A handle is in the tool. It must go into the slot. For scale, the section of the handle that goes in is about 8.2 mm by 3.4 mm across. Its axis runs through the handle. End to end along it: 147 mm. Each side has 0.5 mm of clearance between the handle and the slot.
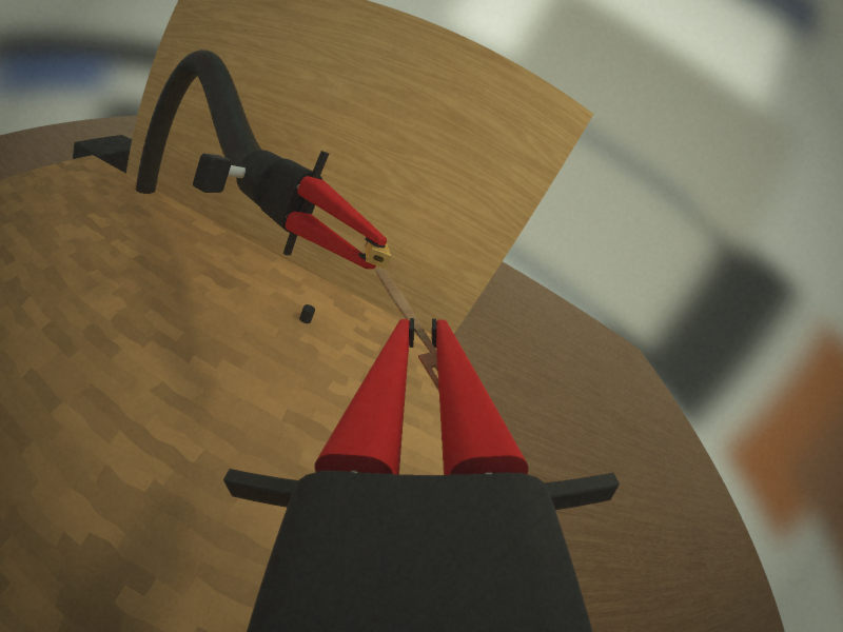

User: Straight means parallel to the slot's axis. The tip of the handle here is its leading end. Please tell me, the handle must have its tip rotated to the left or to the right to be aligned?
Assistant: To the right.
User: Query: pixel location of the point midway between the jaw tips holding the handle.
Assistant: (422, 327)
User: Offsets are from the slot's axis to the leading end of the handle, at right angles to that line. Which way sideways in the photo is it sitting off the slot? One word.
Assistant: left
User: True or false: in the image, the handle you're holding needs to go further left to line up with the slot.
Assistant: False
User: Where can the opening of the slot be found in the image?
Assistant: (378, 258)
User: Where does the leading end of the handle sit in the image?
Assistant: (378, 269)
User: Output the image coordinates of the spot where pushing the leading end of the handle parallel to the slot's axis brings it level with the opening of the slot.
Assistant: (378, 265)
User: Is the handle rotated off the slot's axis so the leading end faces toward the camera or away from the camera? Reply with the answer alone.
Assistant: Toward
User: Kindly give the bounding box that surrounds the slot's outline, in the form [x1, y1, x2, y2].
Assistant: [373, 255, 383, 262]
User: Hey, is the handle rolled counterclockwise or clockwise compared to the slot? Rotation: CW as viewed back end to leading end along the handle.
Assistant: Counterclockwise
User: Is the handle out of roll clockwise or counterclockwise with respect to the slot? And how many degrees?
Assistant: 25° counterclockwise
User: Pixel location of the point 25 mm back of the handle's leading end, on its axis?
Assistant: (388, 283)
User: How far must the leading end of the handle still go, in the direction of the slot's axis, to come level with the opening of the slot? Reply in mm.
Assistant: Can't tell exactly from this far: about 0 to 18 mm. A closer look would settle it.
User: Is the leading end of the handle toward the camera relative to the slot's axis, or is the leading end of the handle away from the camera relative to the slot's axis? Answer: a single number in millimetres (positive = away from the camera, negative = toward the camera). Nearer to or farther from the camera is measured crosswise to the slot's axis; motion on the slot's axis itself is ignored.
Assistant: 6.2
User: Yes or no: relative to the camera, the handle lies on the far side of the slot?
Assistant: Yes
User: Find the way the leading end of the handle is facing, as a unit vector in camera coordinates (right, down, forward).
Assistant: [-0.38, -0.52, 0.77]
